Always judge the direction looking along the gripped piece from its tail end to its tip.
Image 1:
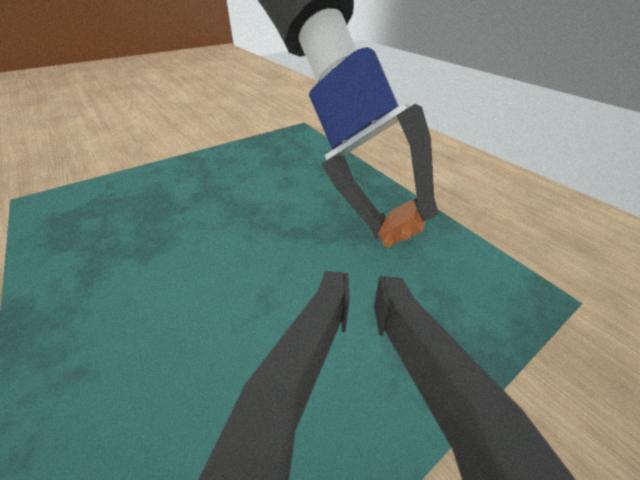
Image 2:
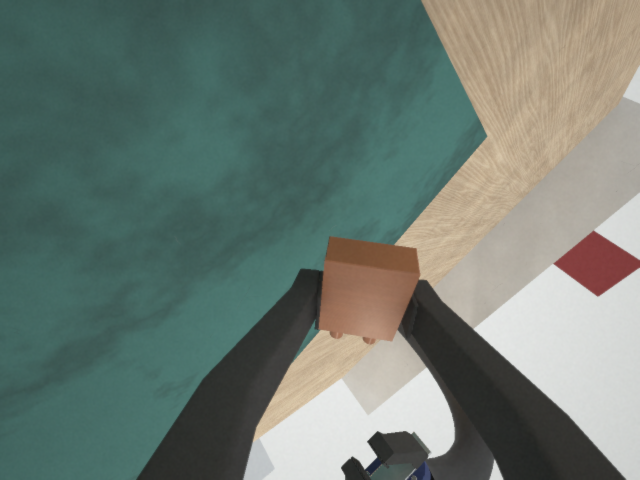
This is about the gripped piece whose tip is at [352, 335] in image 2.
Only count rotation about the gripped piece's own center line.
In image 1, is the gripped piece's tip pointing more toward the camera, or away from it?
toward

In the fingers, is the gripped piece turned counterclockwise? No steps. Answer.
no
